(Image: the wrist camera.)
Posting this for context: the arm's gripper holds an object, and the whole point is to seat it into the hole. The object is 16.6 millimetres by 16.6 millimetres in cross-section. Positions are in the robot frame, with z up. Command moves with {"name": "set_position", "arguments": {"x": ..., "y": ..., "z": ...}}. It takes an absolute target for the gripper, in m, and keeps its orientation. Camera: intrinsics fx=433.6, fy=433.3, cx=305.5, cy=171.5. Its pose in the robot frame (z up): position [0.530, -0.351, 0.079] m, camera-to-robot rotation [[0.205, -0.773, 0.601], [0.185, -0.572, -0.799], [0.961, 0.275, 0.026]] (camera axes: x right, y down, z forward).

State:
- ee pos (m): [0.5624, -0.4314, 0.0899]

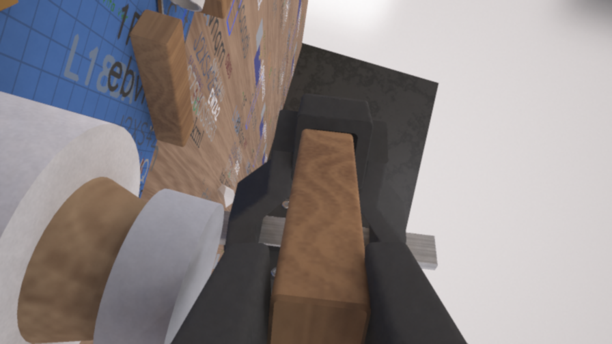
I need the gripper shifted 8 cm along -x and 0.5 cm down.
{"name": "set_position", "arguments": {"x": 0.4824, "y": -0.4314, "z": 0.0849}}

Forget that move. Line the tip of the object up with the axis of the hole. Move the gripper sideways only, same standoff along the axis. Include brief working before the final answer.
Now at [0.5624, -0.4314, 0.0899]
Move by [-0.0014, -0.0030, 0.0030]
x: 0.5624 - 0.0014 = 0.5610
y: -0.4314 - 0.0030 = -0.4344
z: 0.0899 + 0.0030 = 0.0929
So: {"name": "set_position", "arguments": {"x": 0.5610, "y": -0.4344, "z": 0.0929}}
